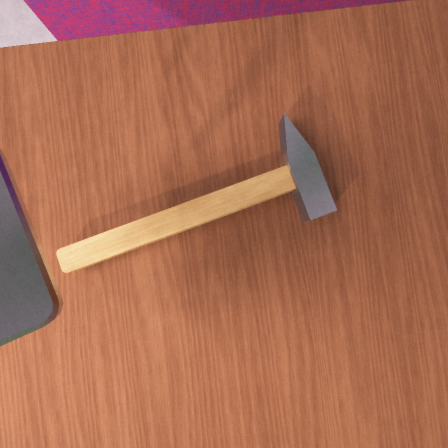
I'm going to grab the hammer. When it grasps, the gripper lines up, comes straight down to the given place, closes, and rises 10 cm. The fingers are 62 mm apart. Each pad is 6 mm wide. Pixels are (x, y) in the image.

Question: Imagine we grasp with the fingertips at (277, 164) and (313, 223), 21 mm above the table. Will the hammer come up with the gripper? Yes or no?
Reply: No
